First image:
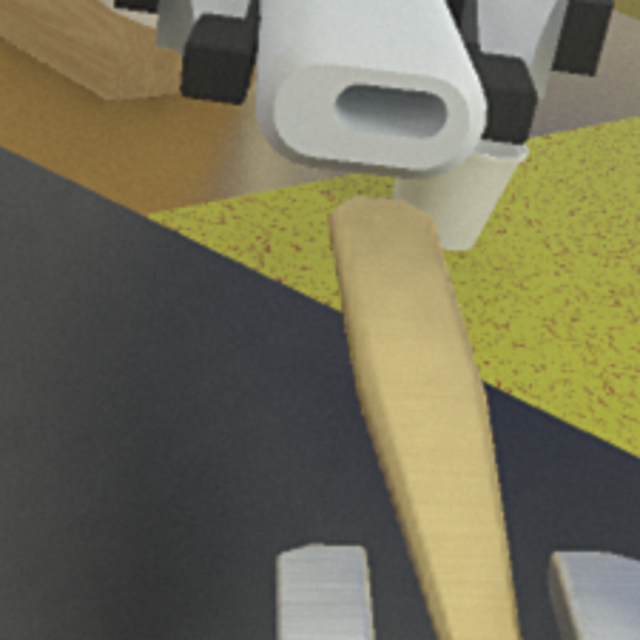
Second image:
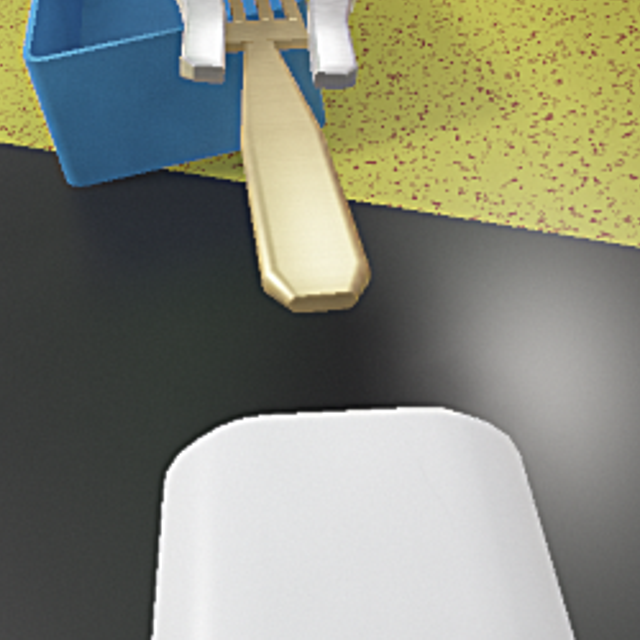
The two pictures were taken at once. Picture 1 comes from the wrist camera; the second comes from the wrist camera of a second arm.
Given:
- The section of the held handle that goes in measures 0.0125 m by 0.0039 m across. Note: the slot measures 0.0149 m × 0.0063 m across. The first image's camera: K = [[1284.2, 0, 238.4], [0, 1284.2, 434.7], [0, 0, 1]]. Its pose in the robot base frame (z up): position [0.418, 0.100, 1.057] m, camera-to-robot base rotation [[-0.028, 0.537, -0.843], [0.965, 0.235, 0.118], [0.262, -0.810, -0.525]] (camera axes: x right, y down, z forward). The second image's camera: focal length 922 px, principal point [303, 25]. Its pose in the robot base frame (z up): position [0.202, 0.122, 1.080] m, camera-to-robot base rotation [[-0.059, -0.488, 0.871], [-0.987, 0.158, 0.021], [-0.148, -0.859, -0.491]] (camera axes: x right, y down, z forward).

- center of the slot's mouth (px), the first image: [390, 111]
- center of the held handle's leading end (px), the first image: [376, 206]
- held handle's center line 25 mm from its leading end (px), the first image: [406, 329]
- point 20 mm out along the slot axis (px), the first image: [403, 166]
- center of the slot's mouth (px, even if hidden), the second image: [314, 452]
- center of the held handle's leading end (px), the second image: [322, 302]
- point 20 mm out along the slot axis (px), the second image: [301, 283]
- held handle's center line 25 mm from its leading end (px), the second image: [293, 182]
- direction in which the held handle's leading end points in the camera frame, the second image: [0.14, 0.37, -0.92]
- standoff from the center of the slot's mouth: 21.7 mm
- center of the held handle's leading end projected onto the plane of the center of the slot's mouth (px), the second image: [341, 484]
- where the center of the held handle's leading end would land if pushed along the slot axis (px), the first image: [366, 143]

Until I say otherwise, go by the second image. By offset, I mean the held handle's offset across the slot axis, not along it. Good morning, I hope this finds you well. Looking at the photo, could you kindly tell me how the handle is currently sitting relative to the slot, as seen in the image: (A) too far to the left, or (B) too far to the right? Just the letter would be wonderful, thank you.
B

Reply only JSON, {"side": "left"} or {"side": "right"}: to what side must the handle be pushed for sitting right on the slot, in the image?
{"side": "left"}

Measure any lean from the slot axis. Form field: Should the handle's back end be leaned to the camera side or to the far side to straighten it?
The back end should be leaned 7° to the camera side.

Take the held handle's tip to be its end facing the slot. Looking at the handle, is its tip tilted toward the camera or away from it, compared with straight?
toward

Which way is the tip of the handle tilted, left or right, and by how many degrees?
Right, 5 degrees

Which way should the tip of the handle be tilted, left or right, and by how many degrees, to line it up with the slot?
Left, 5 degrees

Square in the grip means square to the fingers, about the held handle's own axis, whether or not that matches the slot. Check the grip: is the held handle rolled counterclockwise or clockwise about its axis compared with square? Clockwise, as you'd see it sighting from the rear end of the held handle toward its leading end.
clockwise

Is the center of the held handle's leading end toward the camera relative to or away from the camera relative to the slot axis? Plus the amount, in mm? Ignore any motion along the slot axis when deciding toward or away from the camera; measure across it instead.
4.8 mm away

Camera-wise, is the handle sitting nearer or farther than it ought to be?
farther

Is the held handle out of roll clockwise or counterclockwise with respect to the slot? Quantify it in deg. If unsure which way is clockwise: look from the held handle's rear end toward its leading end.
1 degree counterclockwise

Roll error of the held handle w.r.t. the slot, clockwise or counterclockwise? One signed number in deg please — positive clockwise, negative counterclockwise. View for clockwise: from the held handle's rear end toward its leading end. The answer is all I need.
-1
